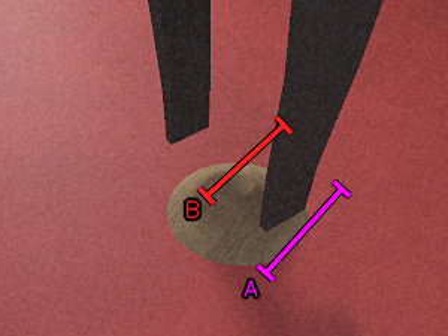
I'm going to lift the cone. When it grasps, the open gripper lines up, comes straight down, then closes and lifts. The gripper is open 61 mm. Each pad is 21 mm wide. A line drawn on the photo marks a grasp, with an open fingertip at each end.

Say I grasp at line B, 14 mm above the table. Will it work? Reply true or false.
false
